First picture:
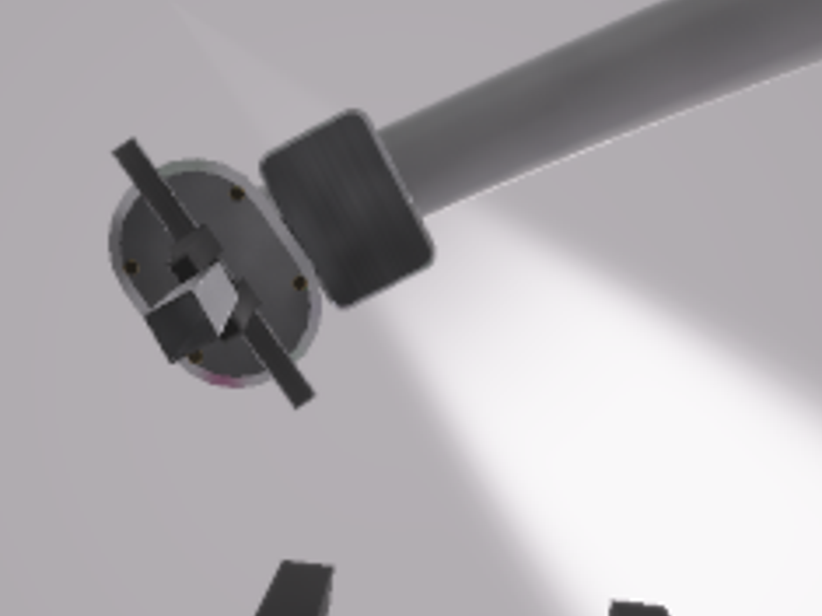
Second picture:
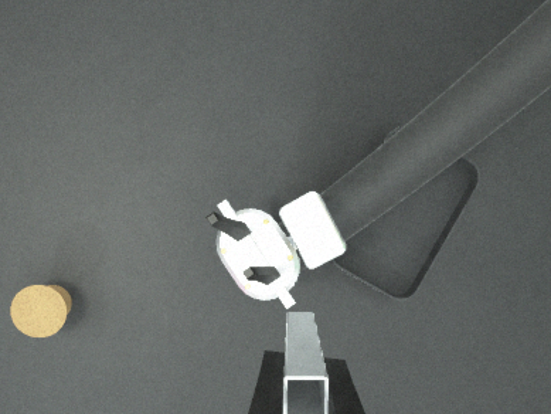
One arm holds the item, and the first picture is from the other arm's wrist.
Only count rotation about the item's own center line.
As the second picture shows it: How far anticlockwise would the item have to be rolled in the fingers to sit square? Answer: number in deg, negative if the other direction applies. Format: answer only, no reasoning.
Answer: -6.2
